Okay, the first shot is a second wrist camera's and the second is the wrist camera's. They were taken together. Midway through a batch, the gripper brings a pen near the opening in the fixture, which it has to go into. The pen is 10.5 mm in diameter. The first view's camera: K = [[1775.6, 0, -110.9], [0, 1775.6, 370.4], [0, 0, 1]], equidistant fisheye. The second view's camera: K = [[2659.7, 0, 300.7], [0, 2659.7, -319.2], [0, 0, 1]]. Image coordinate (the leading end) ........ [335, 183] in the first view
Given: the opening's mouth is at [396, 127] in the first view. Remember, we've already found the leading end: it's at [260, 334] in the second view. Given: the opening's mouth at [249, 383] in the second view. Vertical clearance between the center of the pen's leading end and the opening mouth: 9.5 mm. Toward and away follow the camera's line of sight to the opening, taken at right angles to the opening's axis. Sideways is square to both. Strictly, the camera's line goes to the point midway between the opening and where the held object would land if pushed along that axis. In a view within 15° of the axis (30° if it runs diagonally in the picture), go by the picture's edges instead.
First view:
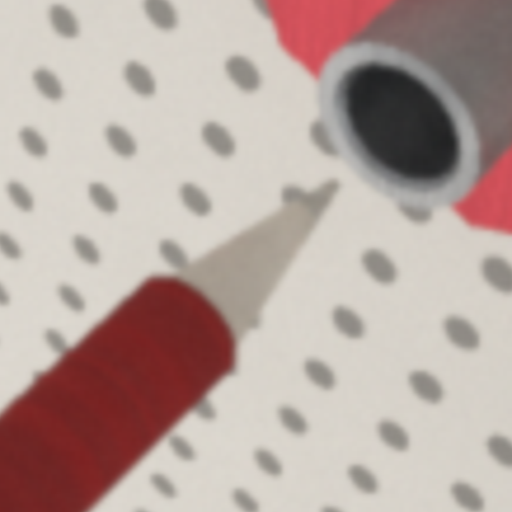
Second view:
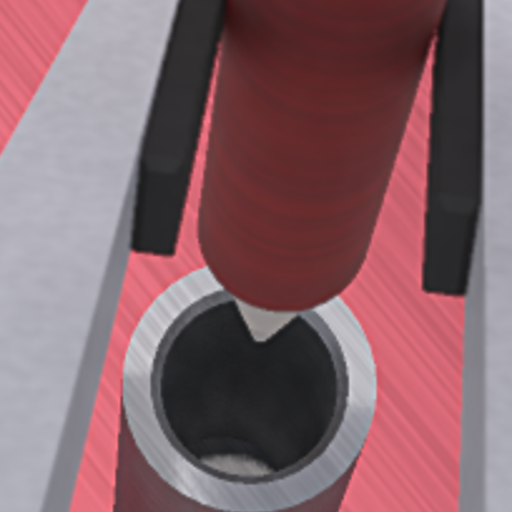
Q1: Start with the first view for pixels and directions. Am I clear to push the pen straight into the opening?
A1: Yes. It's lined up and straight, so slide it straight in.
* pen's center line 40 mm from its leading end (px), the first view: [47, 459]
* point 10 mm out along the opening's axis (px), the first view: [337, 185]
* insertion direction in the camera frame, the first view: [0.69, -0.59, 0.42]
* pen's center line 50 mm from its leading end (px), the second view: [322, 50]
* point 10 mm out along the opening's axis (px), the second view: [258, 342]
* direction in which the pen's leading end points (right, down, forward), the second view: [-0.08, 0.50, 0.86]
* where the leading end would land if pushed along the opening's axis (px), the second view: [251, 373]
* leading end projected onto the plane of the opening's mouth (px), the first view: [391, 129]
